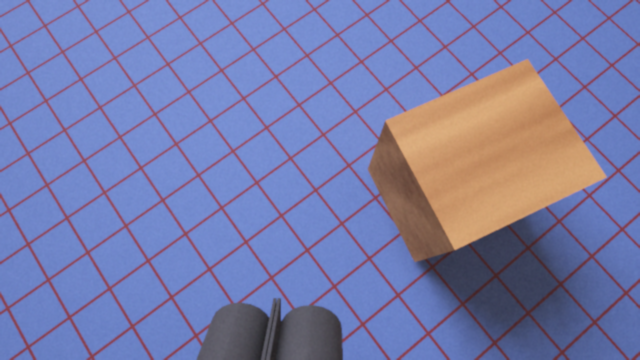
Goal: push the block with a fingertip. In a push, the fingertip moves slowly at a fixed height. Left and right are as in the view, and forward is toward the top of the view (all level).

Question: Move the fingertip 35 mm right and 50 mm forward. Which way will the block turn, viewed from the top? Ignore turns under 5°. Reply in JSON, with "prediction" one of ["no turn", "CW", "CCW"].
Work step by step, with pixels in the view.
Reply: The push goes from (278, 339) to (416, 135).
In the view, it goes mostly up.
The center of mass is at (464, 172). Projected to the push's height, it's at (469, 168).
The push's line passes left of the center of mass.
Pushing up, left of the center of mass, turns it clockwise.
Answer: {"prediction": "CW"}
